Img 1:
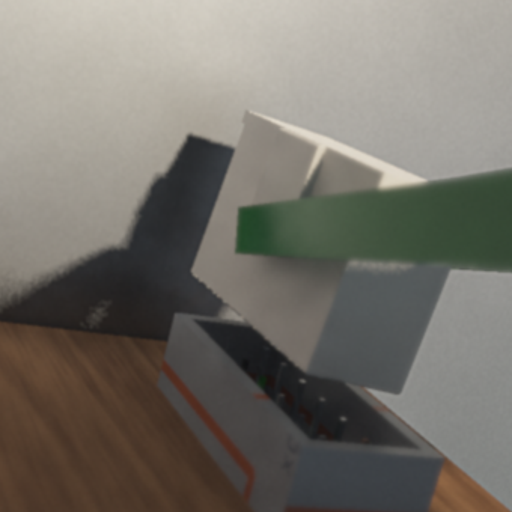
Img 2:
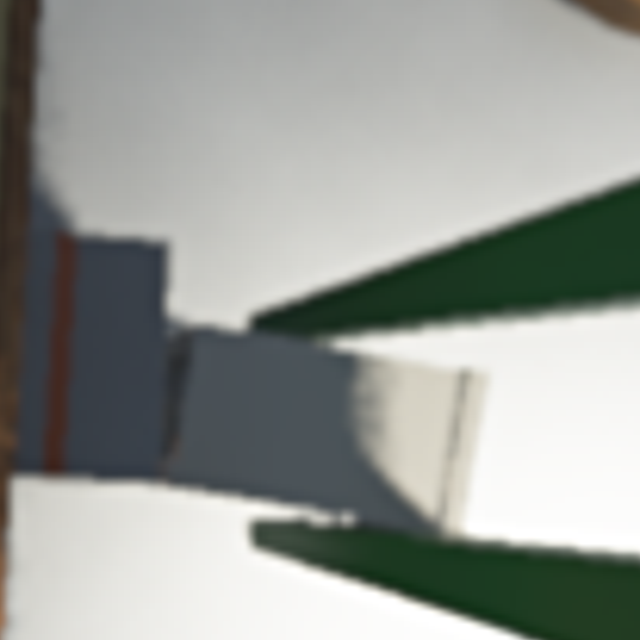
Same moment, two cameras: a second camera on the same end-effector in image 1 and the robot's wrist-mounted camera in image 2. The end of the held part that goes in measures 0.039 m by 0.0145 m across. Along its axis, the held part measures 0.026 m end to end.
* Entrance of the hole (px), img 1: [295, 377]
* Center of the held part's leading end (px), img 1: [285, 328]
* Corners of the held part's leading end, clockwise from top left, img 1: [190, 273], [270, 294], [399, 395], [304, 374]
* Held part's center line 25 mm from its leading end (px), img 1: [349, 160]
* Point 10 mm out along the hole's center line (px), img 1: [314, 306]
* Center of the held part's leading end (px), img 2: [149, 408]
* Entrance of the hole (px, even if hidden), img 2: [128, 379]
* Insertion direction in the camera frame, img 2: [-0.99, -0.06, -0.12]
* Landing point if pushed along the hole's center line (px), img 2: [114, 406]
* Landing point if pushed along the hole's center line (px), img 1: [279, 352]

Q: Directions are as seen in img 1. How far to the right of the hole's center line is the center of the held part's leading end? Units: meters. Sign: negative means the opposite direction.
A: -0.0030

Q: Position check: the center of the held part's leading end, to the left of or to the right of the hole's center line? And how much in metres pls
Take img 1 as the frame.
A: Left, 0.0030 m

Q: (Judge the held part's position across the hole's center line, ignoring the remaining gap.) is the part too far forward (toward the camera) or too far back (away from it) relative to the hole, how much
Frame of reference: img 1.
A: too far back, 9.3 mm

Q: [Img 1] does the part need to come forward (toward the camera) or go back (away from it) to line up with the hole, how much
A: forward, 9.3 mm

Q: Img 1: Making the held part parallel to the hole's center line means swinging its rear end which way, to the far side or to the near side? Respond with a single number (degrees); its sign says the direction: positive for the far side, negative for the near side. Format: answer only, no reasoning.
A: -3.0

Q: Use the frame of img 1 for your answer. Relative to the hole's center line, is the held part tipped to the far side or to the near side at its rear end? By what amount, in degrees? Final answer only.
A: Far side, 3.0°

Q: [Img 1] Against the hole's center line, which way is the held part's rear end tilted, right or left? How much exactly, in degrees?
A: Right, 5.4°

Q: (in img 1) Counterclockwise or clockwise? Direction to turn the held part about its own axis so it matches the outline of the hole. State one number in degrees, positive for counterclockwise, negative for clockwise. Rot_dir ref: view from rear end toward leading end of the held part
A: -1.4
